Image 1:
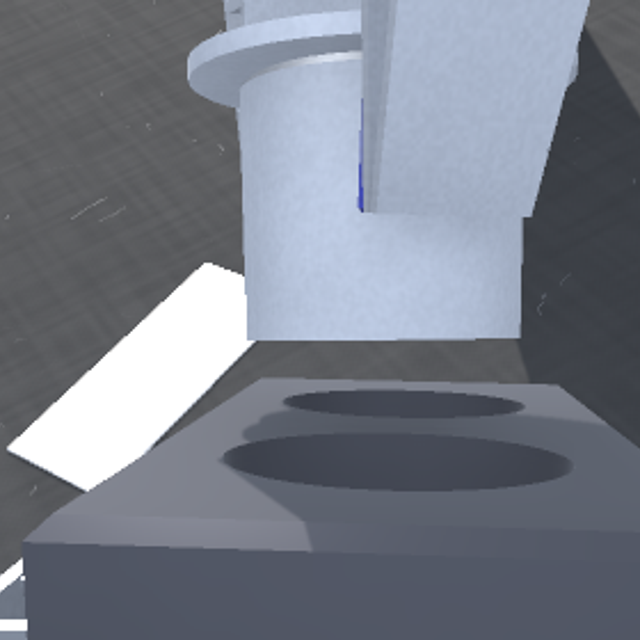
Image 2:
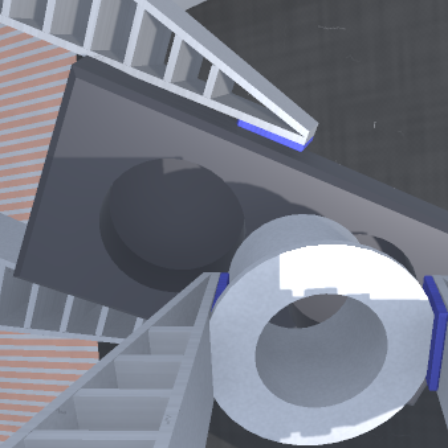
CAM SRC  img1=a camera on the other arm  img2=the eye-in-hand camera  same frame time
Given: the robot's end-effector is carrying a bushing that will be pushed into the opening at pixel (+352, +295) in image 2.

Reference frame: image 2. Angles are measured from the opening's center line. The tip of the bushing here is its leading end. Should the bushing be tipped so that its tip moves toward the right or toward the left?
Its tip should move toward the right.

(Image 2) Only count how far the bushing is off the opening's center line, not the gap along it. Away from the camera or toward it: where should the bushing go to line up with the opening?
Away from it

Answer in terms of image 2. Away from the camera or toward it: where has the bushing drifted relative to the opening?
Toward it

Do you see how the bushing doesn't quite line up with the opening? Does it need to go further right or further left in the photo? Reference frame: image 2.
It needs to go further right.

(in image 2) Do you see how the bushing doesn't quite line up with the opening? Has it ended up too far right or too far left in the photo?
It's ended up too far left.

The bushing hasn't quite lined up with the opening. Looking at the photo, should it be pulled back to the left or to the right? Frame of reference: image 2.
It should be pulled back to the right.
